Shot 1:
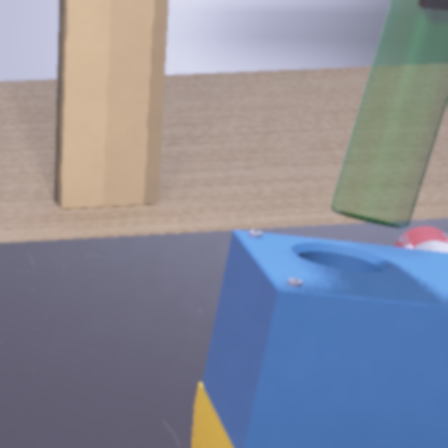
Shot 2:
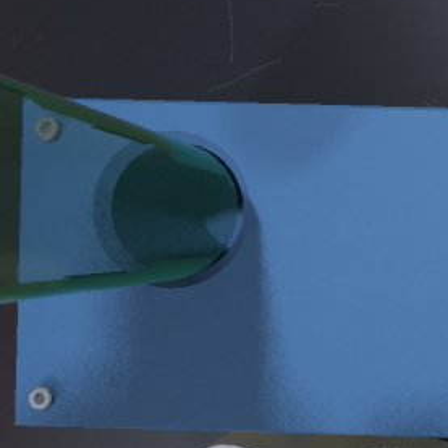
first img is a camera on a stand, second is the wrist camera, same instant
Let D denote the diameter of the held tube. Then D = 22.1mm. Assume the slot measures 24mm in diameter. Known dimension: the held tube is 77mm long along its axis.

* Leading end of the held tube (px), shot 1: [368, 219]
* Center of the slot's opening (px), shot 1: [340, 256]
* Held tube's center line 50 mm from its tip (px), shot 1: [422, 41]
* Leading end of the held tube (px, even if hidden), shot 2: [168, 210]
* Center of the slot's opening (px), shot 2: [171, 209]
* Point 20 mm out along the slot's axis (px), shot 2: [99, 217]
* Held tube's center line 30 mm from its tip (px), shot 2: [57, 198]
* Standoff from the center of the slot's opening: 11.5 mm
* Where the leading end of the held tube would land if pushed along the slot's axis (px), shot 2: [203, 206]
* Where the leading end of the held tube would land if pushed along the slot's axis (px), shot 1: [359, 258]

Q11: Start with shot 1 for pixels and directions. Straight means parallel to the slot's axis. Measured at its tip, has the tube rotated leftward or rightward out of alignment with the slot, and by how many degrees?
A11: Leftward, 3°

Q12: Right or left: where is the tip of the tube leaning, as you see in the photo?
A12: left

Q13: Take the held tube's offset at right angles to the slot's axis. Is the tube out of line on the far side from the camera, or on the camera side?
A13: On the far side from the camera, 2.4 mm.

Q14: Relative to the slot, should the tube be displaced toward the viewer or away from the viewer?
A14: Toward the viewer

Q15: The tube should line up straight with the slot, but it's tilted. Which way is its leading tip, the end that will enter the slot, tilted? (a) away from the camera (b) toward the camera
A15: b

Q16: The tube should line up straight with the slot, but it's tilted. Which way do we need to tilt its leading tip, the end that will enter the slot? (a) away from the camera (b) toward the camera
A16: a
